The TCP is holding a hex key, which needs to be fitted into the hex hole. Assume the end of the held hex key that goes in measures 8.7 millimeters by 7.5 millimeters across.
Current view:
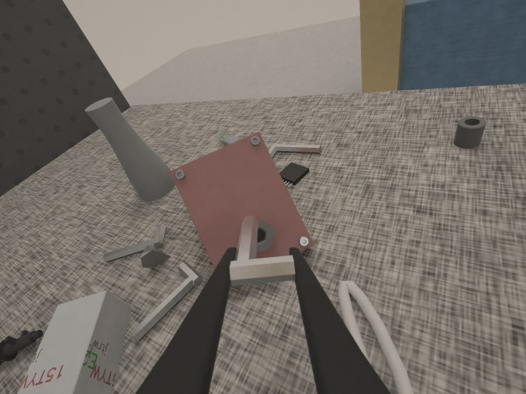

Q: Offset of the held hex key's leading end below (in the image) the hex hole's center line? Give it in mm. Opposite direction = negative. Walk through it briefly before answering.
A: Tip at (250, 221), hex hole at (259, 235)
Gap along the axis ≈ 20.0 mm
Pushed straight in, it lands at (249, 221)
Its miss has a component of 14.2 px up in the image
Scale that way ≈ 1.62 px/mm
Offset = 14.2 / 1.62 = 8.8 mm
=> -8.8
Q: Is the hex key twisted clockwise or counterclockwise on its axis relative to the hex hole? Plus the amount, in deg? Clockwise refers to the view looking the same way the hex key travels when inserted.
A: clockwise, 19 degrees
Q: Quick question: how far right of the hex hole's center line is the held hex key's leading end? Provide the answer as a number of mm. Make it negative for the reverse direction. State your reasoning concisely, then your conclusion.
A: Tip at (250, 221), hex hole at (259, 235)
Gap along the axis ≈ 20.0 mm
Pushed straight in, it lands at (249, 221)
Its miss has a component of 9.5 px left
Scale that way ≈ 1.61 px/mm
Offset = 9.5 / 1.61 = 5.9 mm
=> -5.9
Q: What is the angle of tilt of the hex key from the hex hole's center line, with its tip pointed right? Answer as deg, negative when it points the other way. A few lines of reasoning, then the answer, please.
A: Tip at (250, 221)
50 mm back along its center line: (244, 269)
If it were straight, that would be at (251, 222)
The difference has a component of 7.3 px left
At about 2.74 px/mm, that's 7.3 / 2.74 = 2.7 mm
Its back end leans asin(2.7 / 50) = 3° that way, so its tip points right
=> 3
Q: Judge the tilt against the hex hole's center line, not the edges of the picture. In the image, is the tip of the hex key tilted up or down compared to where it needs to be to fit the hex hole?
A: up
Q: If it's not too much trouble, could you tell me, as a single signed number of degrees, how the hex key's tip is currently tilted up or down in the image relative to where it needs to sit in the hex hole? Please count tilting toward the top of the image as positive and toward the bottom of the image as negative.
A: +20°
